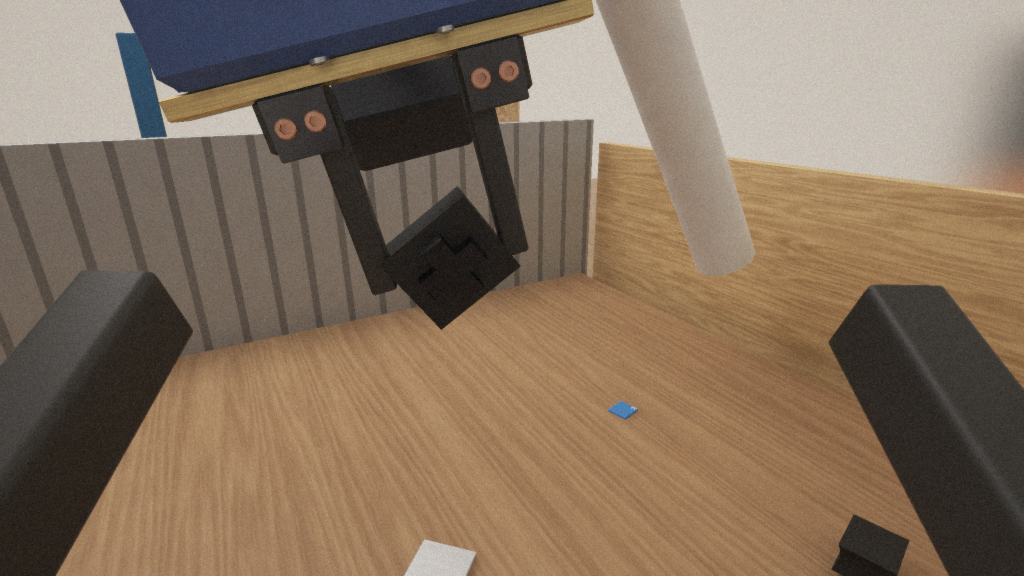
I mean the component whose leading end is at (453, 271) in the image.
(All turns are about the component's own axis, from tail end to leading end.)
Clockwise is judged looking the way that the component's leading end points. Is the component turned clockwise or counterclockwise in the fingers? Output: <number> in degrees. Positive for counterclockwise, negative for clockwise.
-23.8
